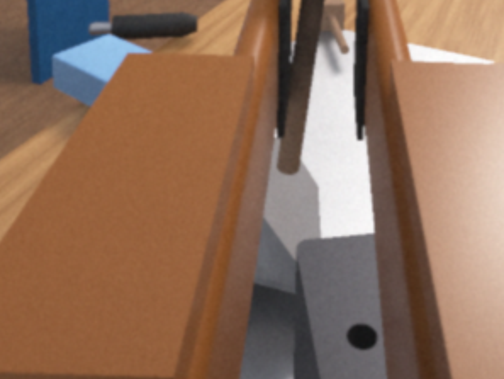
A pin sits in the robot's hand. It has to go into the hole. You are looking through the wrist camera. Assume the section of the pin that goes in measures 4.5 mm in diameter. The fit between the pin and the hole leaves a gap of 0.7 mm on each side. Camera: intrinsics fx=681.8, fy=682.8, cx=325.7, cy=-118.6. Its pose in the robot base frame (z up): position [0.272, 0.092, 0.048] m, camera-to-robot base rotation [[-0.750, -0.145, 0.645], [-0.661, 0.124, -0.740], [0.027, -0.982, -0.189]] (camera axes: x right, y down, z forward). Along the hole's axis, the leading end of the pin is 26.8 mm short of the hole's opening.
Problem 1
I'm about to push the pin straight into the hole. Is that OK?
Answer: No. Tilt the pin's tail end 7° to the left, pivoting on its tip. Shift the pin 15 mm to the right and 11 mm nearer to the camera. Then guide it straight in.

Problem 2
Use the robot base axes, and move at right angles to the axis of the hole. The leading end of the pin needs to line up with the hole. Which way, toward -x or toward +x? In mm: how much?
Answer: 18 mm -x

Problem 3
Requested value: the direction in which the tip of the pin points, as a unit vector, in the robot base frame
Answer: [0.08, 0.08, -0.99]

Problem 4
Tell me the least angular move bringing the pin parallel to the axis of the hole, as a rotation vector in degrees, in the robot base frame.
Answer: [-5, 5, 0]
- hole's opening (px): (362, 336)
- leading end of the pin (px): (287, 168)
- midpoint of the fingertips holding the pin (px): (323, 27)
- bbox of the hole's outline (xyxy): [346, 323, 377, 350]
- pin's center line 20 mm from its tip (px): (301, 73)
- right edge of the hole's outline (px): (377, 337)
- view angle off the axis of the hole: 46°
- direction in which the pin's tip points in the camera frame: [-0.14, 0.97, 0.18]
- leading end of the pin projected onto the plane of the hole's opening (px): (285, 288)
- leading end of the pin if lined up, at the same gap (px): (367, 207)
